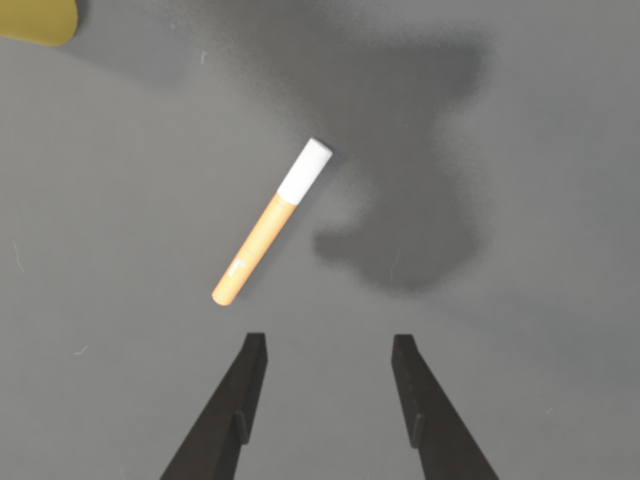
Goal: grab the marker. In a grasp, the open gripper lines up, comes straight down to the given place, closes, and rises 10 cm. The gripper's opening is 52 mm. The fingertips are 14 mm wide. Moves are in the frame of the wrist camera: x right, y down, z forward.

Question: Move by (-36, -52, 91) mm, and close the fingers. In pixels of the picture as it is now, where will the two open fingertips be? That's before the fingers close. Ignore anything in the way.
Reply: (239, 229) and (310, 229)

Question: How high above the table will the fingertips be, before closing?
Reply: 3 mm

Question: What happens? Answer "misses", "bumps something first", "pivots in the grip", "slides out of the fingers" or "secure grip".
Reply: secure grip
